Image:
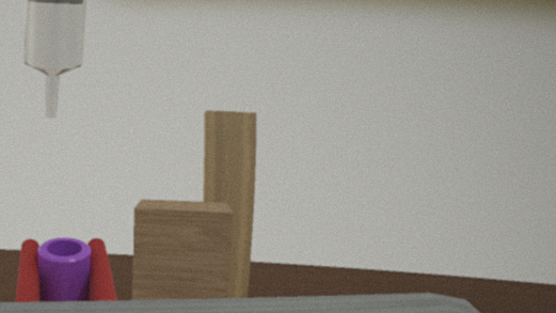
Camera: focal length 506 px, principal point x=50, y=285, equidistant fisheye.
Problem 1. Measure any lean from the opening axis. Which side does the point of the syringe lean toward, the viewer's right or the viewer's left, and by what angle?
The viewer's left, 3°

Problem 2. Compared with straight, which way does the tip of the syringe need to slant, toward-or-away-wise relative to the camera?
Toward the camera

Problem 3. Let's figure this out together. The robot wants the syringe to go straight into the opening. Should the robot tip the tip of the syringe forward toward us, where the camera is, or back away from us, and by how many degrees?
Forward toward us, 4 degrees.

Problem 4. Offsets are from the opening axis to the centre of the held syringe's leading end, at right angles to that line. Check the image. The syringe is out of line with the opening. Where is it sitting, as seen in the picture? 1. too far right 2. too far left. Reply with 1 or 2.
2

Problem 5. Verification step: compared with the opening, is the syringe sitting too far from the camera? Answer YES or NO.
YES

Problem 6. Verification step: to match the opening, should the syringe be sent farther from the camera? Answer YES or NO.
NO

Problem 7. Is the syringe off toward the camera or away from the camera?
away from the camera
